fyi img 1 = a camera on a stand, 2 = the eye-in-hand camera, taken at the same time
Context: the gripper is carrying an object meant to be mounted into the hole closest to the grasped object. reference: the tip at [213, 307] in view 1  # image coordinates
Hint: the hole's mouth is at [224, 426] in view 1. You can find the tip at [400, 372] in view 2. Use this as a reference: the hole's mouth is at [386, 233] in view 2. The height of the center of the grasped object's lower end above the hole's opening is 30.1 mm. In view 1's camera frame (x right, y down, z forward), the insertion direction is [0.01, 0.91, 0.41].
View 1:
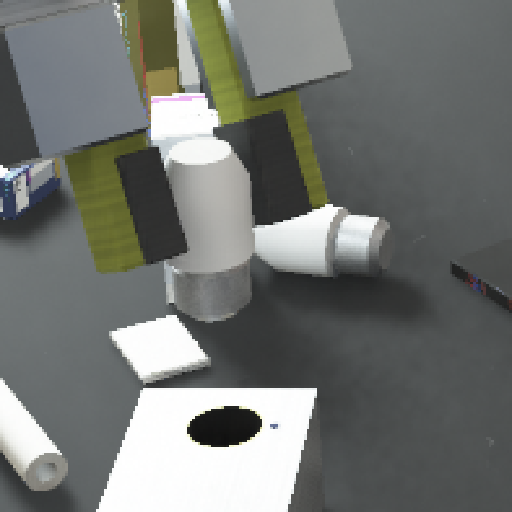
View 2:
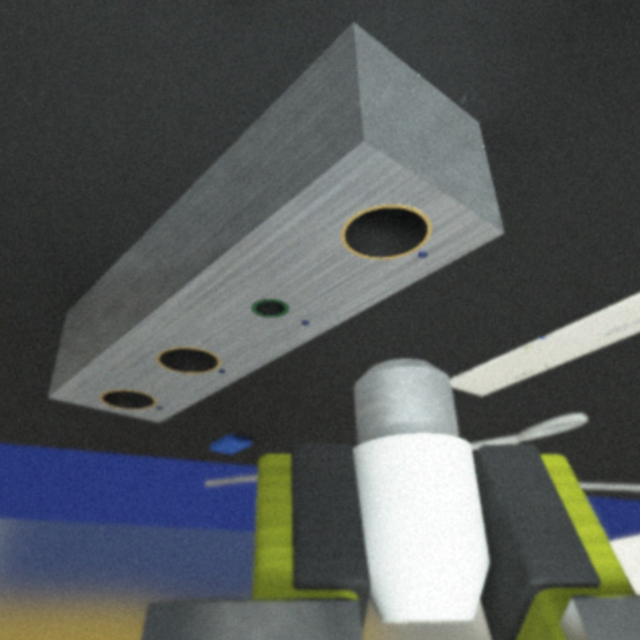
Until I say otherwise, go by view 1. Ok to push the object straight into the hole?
Yes. It's lined up and straight, so push it straight in.
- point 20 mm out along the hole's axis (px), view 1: [217, 348]
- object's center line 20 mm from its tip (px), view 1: [206, 225]
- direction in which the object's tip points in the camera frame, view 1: [0.00, 0.91, 0.41]
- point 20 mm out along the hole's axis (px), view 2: [395, 321]
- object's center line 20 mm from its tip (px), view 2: [413, 491]
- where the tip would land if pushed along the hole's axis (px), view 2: [386, 233]
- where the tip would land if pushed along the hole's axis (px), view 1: [224, 426]
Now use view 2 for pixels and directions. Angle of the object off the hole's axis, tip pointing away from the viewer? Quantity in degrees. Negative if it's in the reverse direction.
0
